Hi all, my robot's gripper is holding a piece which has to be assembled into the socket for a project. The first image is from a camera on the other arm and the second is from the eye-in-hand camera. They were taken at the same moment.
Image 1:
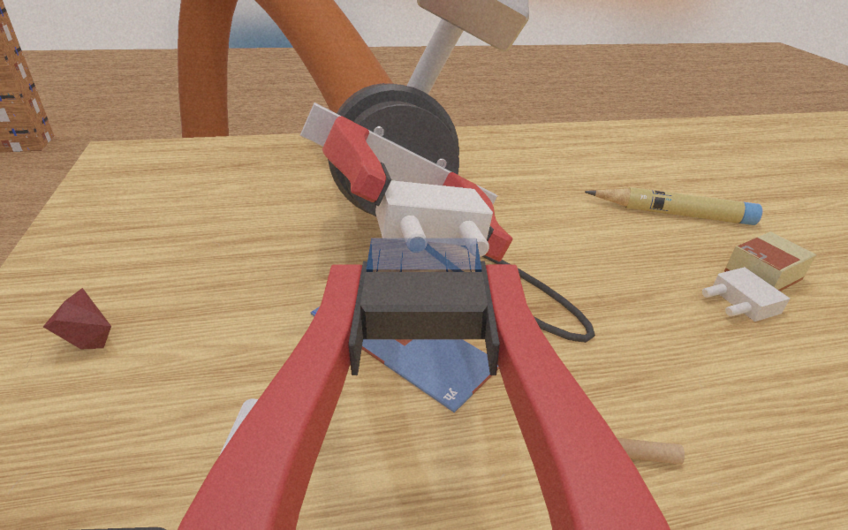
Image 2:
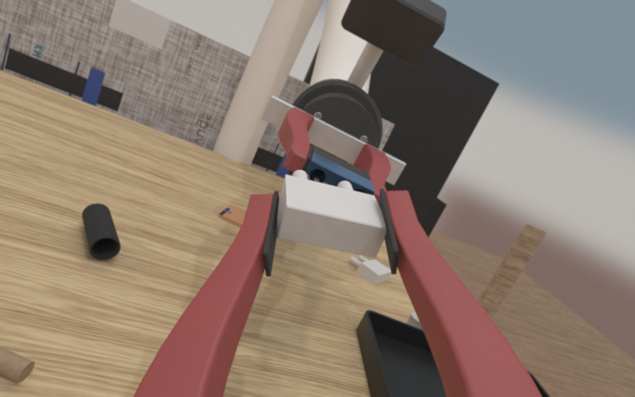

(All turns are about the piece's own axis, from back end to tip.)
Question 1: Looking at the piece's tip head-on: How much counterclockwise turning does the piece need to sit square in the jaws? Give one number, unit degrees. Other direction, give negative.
-18.8
